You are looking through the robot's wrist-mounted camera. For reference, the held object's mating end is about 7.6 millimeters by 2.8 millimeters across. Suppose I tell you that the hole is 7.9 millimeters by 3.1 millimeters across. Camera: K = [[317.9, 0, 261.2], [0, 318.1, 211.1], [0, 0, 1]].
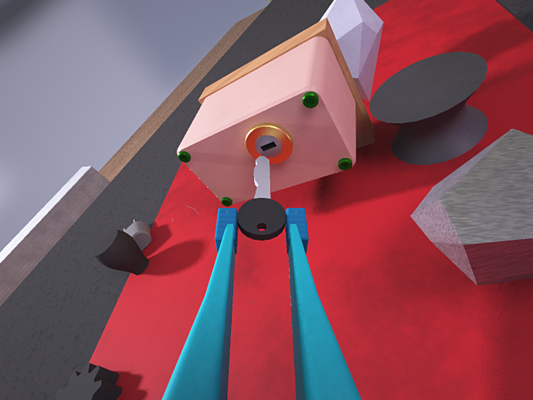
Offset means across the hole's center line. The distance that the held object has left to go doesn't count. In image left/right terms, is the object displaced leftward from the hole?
Yes
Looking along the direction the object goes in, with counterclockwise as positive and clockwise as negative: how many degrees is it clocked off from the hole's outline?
-33°
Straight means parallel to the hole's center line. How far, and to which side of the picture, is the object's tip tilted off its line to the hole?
10° to the left
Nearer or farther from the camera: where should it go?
nearer
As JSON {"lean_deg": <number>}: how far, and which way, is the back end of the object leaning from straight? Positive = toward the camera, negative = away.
{"lean_deg": 4}
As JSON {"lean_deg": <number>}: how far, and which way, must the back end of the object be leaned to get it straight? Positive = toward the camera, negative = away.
{"lean_deg": -4}
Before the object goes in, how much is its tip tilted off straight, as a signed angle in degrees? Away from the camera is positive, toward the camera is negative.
+4°
